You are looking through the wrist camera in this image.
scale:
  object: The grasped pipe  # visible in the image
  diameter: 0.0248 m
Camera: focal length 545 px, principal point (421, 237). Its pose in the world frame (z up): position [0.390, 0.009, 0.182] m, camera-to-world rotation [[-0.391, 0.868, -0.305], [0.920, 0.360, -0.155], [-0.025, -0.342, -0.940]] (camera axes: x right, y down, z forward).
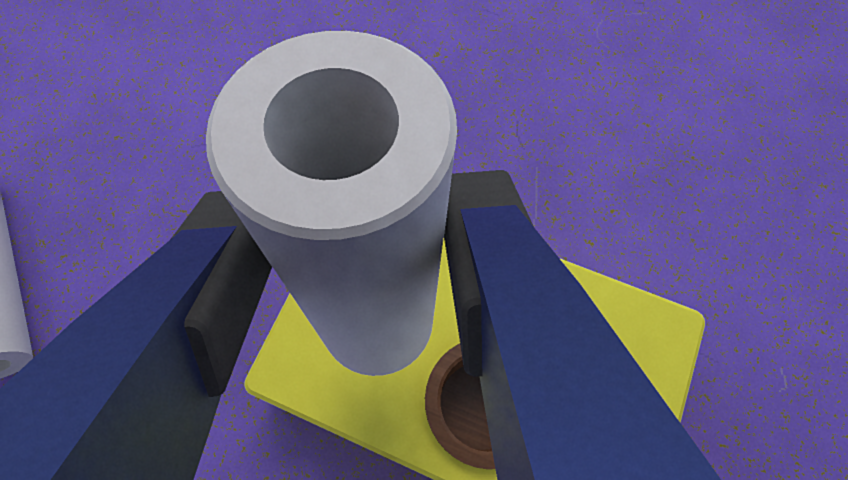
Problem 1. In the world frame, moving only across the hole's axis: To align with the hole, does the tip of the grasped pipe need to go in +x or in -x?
+x
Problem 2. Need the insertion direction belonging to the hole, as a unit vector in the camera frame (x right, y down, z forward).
[0.02, 0.34, 0.94]
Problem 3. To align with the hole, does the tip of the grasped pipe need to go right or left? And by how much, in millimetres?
26.6 mm right
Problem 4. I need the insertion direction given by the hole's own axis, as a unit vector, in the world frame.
[0.00, 0.00, -1.00]
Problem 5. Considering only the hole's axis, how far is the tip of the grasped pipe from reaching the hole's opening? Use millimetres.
Unclear when looking along the axis: roughly 28 to 44 mm. A look from the side would settle it.
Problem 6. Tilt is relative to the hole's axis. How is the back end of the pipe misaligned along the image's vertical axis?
Tilted up
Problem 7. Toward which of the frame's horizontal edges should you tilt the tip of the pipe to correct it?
Toward the top edge
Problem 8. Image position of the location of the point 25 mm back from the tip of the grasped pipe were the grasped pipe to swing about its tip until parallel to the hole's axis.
(362, 290)
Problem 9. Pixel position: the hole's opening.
(488, 400)
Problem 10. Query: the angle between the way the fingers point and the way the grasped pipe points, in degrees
52
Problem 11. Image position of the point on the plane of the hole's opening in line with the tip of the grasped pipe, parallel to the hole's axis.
(388, 341)
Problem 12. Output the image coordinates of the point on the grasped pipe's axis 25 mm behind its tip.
(368, 281)
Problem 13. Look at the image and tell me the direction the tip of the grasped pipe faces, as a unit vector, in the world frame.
[0.07, -0.01, -1.00]
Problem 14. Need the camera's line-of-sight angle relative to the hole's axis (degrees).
6
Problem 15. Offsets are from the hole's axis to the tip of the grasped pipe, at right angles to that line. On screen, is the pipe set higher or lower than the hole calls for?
higher
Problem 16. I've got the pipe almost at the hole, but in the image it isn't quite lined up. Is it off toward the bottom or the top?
top
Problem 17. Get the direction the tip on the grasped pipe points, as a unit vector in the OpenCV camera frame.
[-0.01, 0.40, 0.92]
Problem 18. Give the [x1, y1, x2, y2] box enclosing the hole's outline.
[440, 352, 535, 451]
